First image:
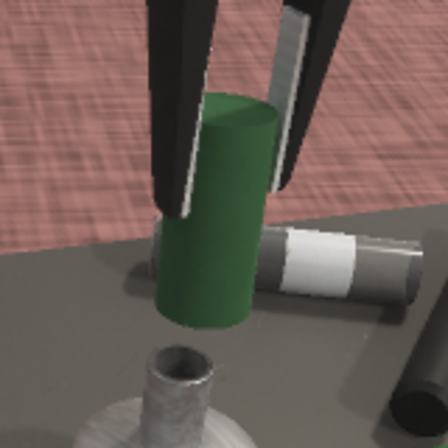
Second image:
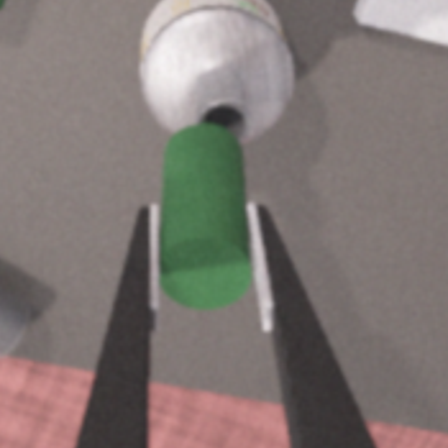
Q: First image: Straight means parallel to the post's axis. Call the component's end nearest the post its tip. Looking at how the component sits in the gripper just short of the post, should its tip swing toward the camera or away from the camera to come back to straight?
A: Its tip should swing 6° away from the camera.
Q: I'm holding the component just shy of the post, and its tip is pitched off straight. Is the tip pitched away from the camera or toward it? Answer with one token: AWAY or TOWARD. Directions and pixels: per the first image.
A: TOWARD
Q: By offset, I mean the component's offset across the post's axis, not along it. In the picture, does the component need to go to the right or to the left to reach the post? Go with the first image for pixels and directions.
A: It needs to go to the left.
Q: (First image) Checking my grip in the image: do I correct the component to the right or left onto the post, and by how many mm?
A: Left, 2.0 mm
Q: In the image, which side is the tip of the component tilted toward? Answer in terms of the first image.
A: Right
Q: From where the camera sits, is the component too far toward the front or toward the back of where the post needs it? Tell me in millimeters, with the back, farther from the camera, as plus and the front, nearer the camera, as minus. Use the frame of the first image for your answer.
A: +4.4 mm
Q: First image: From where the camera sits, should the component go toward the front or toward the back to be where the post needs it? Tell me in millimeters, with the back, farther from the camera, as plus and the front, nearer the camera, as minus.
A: -4.4 mm
